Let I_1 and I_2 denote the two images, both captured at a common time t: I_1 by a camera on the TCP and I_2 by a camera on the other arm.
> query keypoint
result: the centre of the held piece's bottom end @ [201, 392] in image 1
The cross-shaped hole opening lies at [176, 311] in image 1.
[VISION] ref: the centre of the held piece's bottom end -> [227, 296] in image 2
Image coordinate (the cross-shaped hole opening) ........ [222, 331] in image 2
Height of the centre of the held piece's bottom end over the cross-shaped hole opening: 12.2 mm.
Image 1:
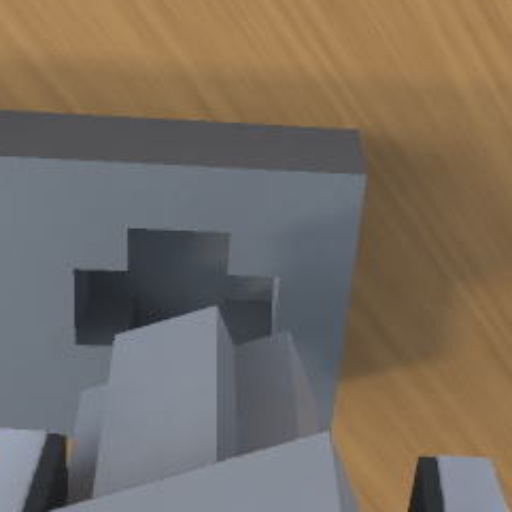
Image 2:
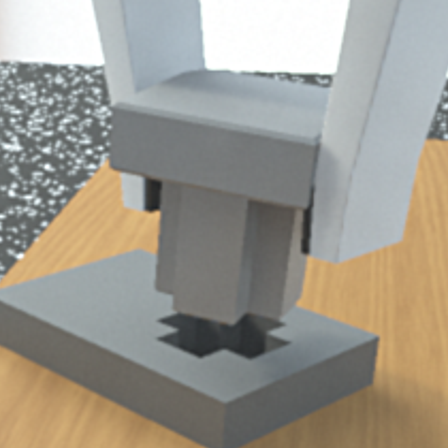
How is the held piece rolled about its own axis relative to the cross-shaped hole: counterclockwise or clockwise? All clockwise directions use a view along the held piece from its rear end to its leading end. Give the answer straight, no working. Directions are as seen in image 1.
counterclockwise
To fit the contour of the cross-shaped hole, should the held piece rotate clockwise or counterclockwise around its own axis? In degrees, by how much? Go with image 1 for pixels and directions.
clockwise, 21°
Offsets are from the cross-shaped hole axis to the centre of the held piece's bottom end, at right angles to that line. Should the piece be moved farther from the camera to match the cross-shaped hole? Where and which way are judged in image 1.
No
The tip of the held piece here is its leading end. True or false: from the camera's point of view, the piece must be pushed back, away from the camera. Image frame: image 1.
False
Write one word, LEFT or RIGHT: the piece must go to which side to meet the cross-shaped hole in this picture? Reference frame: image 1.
LEFT
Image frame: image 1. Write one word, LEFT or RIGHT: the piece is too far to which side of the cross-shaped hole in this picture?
RIGHT
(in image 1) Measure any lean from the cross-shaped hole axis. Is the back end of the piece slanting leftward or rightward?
It slants rightward.
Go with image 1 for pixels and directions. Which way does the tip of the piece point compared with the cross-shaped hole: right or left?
Left
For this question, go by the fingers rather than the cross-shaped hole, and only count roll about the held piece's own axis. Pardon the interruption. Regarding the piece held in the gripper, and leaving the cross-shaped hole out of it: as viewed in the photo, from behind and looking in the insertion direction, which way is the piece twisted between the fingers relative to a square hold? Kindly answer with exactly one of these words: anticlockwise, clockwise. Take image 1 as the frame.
anticlockwise
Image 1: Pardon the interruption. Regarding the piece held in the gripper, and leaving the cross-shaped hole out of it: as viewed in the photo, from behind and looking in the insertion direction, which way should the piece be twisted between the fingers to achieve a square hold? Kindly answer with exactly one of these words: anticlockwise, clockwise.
clockwise
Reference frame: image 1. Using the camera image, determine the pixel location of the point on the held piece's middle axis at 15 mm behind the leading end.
[200, 477]
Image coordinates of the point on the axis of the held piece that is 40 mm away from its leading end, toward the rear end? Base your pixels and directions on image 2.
[246, 129]
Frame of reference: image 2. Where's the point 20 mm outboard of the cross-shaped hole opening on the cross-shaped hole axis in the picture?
[227, 255]
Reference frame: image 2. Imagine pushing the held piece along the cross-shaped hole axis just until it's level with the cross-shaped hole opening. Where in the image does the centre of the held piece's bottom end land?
[224, 342]
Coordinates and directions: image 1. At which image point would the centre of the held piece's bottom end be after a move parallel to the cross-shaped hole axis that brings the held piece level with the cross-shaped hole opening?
[206, 334]
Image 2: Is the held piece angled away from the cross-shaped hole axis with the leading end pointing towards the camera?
no
